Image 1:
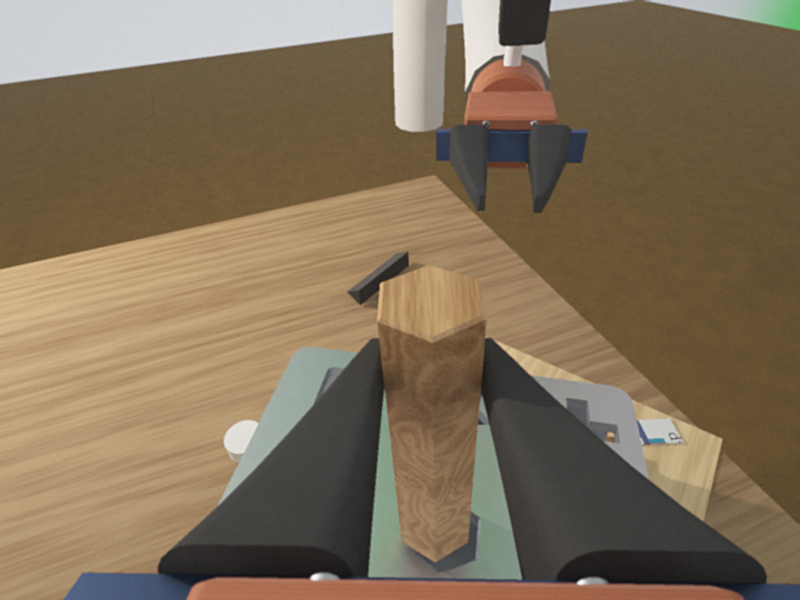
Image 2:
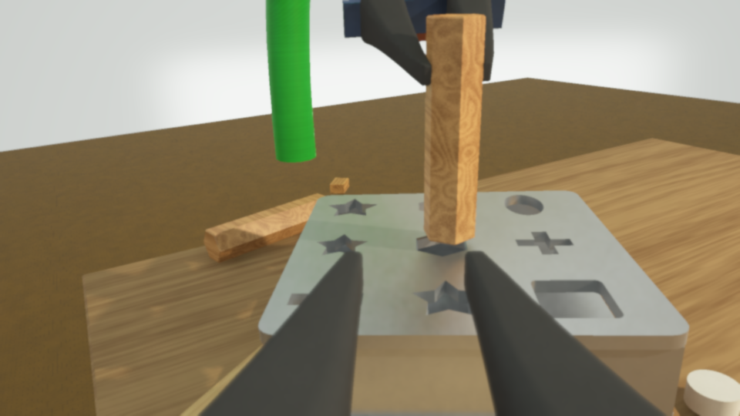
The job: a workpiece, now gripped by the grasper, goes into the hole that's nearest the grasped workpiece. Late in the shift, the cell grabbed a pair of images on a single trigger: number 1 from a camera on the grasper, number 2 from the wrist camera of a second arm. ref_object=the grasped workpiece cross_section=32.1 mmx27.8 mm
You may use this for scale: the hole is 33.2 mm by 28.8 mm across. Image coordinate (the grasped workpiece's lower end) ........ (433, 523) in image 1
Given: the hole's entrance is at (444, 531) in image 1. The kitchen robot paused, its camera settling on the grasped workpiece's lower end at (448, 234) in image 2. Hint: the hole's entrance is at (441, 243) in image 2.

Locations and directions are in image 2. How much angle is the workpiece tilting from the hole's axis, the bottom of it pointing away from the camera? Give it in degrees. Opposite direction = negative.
1
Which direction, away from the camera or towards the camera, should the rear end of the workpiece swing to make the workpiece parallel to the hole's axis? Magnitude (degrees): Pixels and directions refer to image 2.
Away, 1°
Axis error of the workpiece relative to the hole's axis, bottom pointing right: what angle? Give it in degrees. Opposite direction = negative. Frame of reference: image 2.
-1
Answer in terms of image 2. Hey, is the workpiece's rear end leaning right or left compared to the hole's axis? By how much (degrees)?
Right, 1°
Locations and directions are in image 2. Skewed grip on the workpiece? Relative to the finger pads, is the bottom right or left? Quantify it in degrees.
Left, 2°
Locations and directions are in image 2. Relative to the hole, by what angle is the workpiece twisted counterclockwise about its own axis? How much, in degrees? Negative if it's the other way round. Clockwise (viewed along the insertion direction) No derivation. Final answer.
10
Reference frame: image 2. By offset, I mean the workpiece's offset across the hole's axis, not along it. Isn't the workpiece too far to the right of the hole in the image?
Yes
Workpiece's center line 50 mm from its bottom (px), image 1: (432, 459)
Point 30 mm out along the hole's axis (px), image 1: (446, 497)
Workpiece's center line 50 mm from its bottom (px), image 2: (451, 155)
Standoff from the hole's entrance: 6 mm
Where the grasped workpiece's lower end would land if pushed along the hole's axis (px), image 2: (448, 243)
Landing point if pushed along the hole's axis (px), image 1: (433, 530)
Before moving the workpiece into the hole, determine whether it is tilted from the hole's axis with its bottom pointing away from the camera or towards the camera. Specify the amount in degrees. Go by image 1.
Towards, 1°
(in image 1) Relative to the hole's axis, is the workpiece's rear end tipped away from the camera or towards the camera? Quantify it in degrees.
Away, 1°
